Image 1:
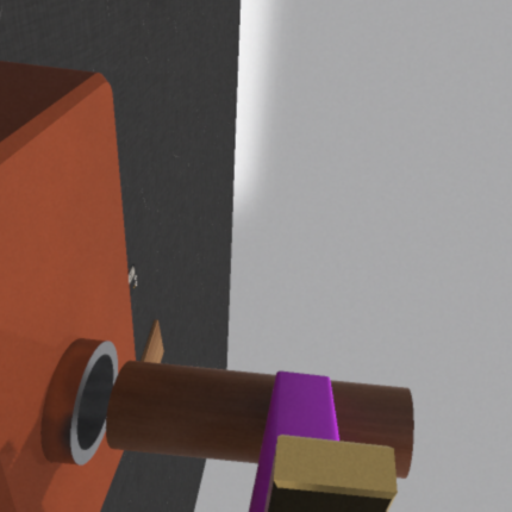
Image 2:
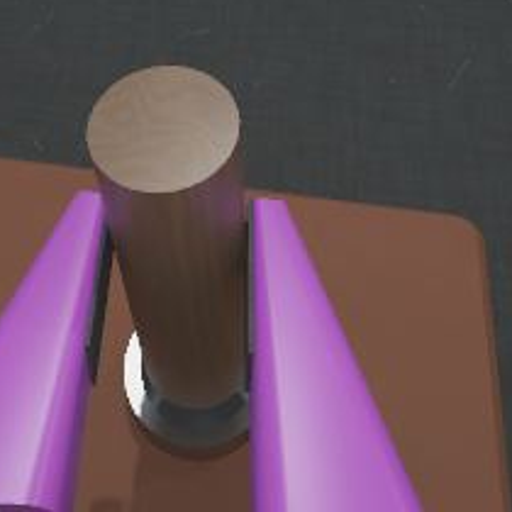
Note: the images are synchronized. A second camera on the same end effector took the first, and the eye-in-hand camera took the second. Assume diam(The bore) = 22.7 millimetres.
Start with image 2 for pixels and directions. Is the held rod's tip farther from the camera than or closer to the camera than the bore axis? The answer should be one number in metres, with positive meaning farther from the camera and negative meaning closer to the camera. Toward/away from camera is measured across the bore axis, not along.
0.000

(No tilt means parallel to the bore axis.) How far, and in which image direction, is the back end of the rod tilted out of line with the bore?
2.5° to the left

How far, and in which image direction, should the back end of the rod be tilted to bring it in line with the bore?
2.5° to the right

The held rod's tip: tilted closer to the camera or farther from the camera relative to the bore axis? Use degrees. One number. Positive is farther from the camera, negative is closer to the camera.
0.8

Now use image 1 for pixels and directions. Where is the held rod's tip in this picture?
(123, 403)

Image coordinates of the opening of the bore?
(96, 400)

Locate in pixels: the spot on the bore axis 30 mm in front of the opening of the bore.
(218, 413)

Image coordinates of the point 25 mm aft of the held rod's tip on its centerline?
(223, 413)

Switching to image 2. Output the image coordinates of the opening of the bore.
(199, 364)

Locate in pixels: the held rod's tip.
(198, 349)

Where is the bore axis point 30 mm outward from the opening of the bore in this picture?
(194, 287)

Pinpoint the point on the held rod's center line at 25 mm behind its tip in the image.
(188, 285)

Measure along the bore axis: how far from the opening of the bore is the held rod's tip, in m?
0.006 m

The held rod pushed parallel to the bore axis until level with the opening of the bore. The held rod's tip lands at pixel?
(198, 364)

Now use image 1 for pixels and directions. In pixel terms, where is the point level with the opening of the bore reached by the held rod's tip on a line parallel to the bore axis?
(96, 400)

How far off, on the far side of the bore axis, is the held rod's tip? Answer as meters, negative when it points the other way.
0.000
